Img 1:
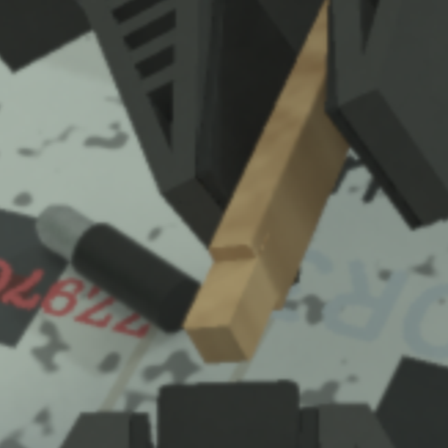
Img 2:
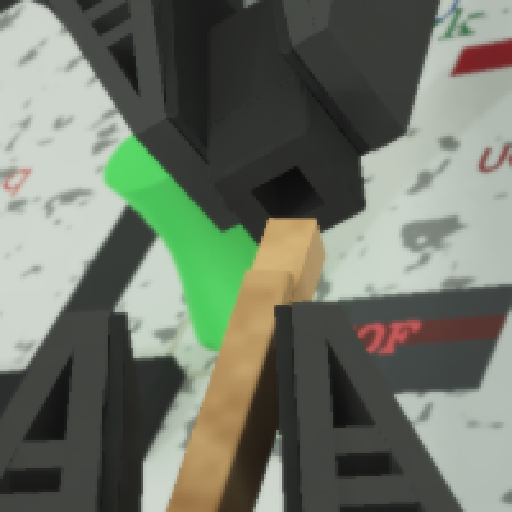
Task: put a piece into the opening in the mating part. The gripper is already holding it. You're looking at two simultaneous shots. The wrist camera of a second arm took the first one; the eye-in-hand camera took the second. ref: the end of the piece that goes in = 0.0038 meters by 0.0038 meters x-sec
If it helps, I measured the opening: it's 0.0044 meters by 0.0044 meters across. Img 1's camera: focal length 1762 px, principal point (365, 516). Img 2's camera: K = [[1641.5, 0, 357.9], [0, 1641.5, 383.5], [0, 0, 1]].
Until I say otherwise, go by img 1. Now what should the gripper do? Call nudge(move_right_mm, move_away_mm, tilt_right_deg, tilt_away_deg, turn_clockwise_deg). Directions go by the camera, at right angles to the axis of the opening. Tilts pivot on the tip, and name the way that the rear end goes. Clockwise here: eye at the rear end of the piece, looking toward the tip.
nudge(1.1, 0.6, -18, 1, -22)
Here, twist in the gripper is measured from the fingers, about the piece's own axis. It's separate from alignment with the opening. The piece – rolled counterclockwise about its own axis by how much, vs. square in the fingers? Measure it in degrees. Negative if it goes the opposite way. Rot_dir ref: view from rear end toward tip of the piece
10
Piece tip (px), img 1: (216, 345)
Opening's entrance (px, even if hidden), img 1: (231, 422)
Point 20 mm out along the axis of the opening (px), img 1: (231, 220)
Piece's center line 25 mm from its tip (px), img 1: (315, 121)
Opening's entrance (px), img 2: (288, 197)
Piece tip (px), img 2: (298, 235)
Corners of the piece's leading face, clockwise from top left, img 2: (268, 217), (317, 218), (326, 254), (279, 252)
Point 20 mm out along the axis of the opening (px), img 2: (297, 360)
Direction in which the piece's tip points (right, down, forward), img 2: [0.20, -0.77, 0.61]
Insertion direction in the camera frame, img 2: [-0.07, -0.67, 0.74]
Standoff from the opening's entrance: 7 mm
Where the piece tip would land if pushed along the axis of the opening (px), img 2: (294, 185)
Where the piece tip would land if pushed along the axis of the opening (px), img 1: (216, 417)
